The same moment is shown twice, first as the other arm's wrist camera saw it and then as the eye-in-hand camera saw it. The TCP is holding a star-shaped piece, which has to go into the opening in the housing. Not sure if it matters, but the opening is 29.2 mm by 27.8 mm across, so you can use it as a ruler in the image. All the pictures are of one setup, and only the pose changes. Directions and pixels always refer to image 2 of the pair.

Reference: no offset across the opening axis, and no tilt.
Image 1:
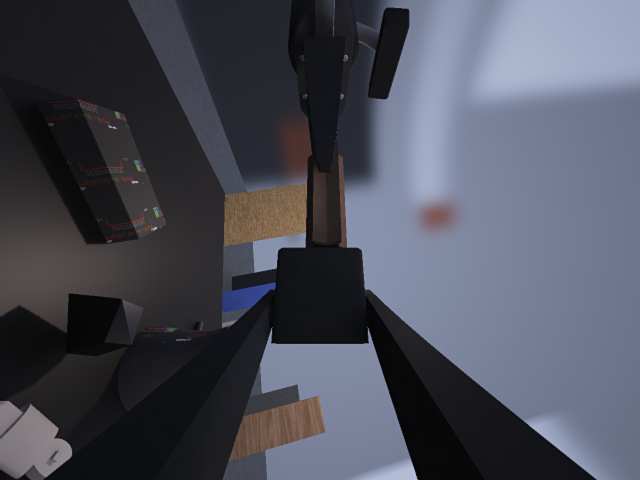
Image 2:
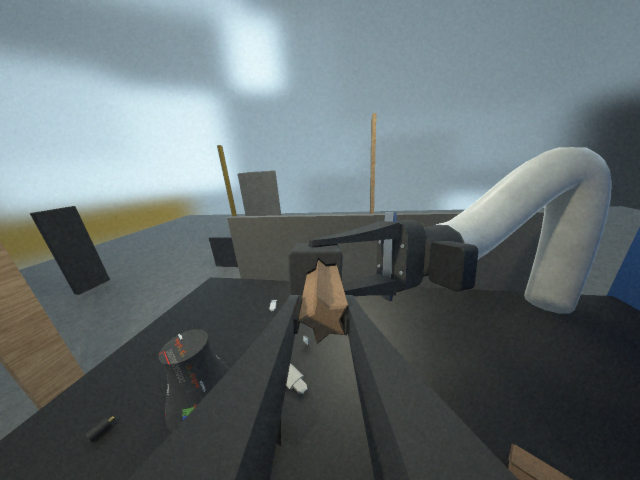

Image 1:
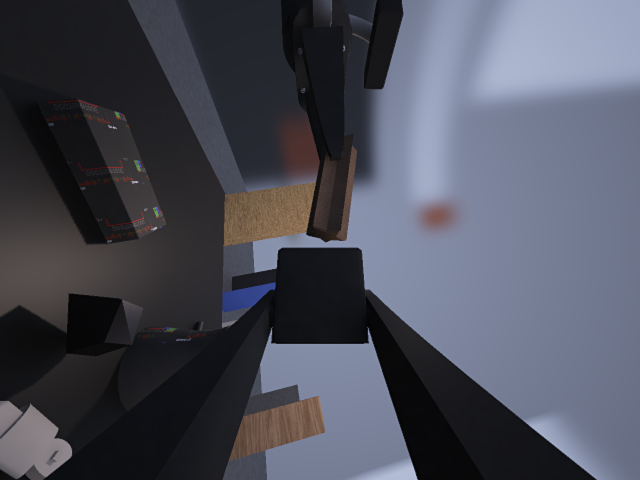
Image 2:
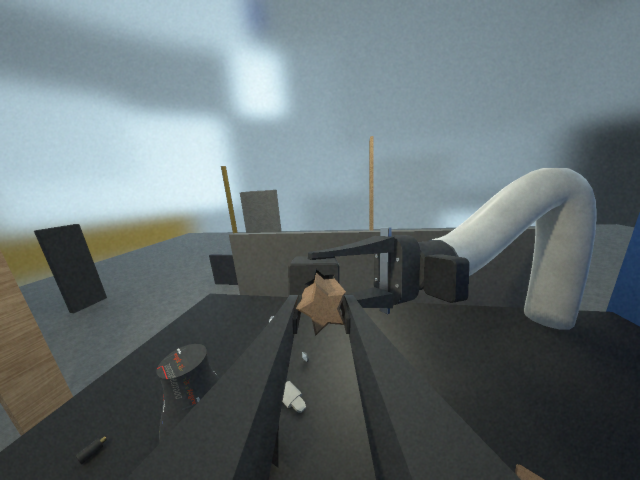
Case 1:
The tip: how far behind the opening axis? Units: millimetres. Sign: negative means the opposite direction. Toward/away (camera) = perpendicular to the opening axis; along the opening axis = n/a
0.2
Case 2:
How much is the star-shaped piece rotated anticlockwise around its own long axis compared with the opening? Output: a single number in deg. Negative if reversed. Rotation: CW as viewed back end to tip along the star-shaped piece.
0
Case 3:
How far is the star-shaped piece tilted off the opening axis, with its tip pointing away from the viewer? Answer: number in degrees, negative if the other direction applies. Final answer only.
9
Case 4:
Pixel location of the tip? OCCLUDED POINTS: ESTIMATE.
(321, 288)
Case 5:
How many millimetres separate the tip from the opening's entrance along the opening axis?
13.1 mm

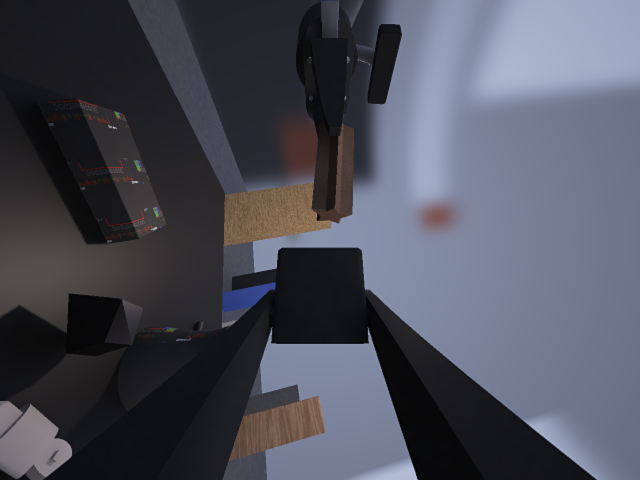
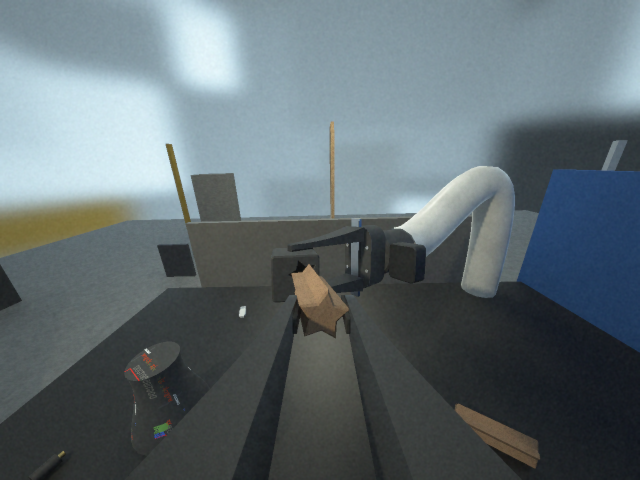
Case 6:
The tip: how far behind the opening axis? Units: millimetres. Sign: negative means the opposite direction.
-3.1
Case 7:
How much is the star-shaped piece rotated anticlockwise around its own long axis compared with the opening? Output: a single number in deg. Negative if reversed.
-28
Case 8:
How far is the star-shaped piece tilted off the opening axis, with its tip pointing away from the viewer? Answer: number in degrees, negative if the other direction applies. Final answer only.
4
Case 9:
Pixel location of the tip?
(306, 279)
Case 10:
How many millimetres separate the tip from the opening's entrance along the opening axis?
28.2 mm

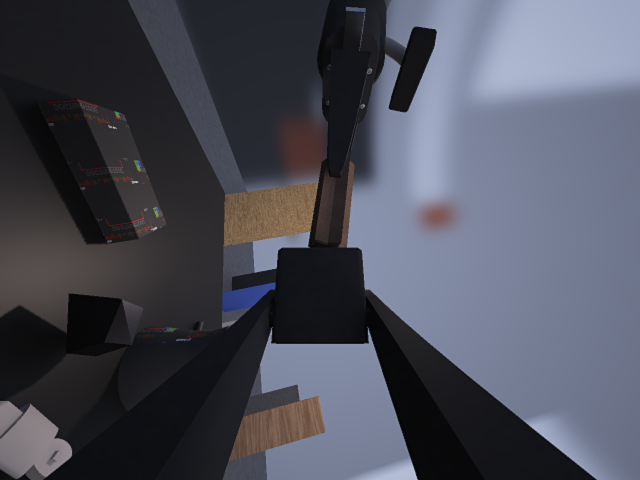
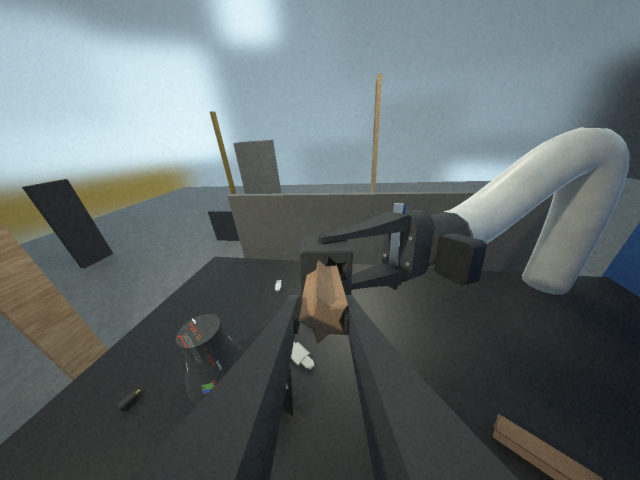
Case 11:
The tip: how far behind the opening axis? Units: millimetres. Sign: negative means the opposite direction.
-1.6
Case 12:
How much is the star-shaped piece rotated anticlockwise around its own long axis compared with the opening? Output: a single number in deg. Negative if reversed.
0
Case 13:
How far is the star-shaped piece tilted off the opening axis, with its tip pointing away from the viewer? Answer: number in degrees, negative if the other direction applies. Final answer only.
8
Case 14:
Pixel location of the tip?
(323, 274)
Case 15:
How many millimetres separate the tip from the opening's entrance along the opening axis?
8.1 mm

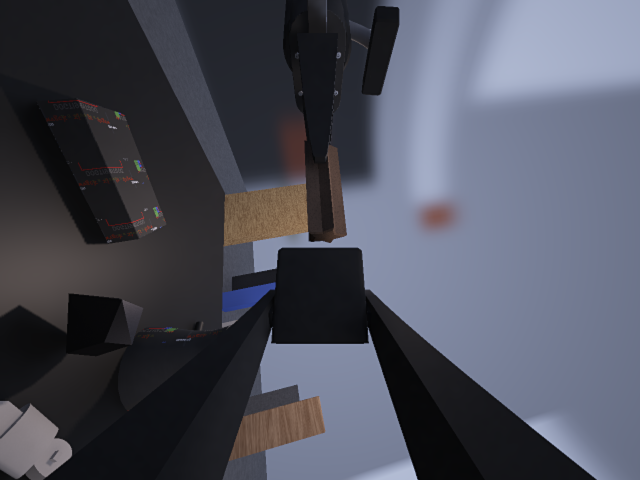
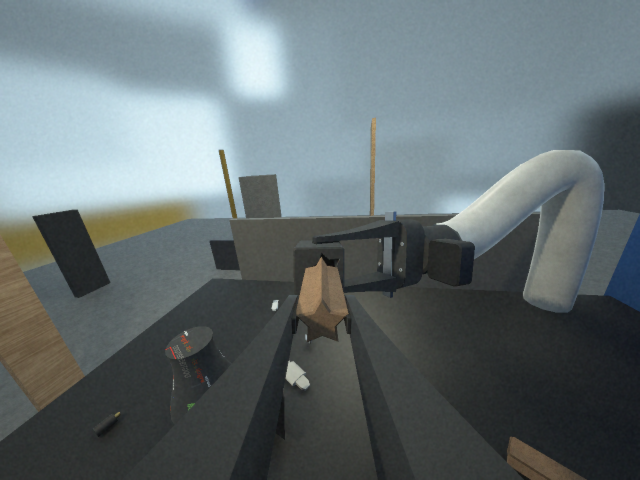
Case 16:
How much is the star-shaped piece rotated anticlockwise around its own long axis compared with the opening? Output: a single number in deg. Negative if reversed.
-17
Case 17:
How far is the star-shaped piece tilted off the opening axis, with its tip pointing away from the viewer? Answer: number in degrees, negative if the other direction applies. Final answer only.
-3
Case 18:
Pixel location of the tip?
(321, 272)
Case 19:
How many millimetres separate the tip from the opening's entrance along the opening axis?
14.2 mm
